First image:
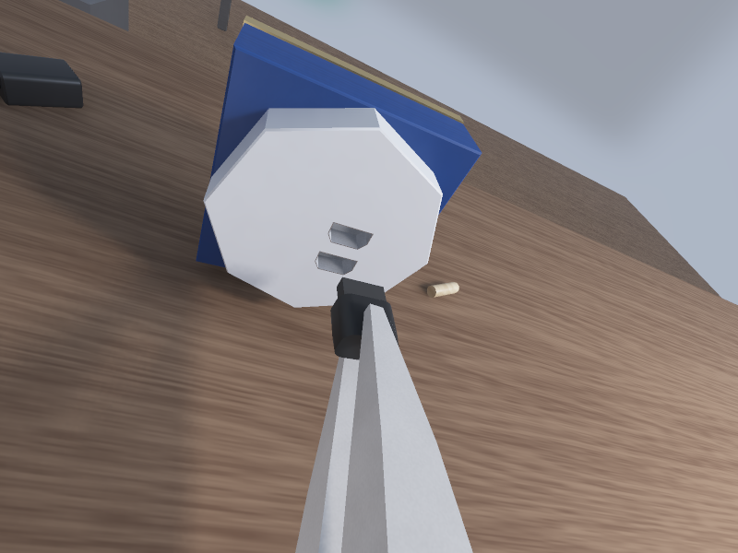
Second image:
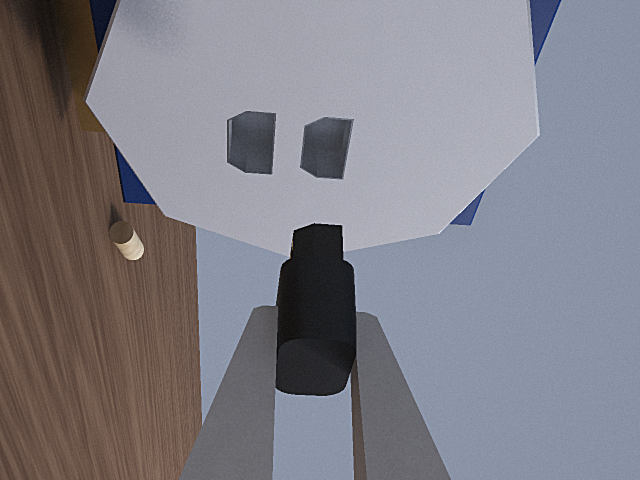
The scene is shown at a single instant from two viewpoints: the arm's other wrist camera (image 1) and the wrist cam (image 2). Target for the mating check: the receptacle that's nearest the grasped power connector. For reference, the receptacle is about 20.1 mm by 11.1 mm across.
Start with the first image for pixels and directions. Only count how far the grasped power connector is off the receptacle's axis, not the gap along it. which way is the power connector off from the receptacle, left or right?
right
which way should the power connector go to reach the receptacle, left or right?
left
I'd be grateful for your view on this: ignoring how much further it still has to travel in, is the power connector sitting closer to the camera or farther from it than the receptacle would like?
farther
